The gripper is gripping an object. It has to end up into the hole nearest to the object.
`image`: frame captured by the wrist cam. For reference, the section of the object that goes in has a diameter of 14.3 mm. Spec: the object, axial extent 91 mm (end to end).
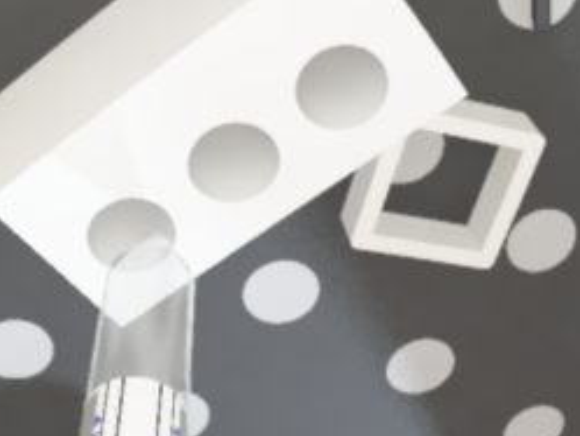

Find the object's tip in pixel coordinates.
(154, 240)

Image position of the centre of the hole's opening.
(131, 236)

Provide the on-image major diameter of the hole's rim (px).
91 px

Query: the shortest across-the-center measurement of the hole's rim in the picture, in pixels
75 px

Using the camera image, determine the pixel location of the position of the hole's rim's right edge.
(176, 230)

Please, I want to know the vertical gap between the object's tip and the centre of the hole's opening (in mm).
4.5 mm

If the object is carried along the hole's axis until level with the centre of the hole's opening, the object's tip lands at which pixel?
(152, 226)

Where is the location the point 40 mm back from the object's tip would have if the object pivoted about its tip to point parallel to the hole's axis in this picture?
(175, 397)

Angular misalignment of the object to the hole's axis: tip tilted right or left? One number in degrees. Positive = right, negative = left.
+7

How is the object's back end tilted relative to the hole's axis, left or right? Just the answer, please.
left

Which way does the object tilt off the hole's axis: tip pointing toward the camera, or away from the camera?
away

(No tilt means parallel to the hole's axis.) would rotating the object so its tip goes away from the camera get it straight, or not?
no
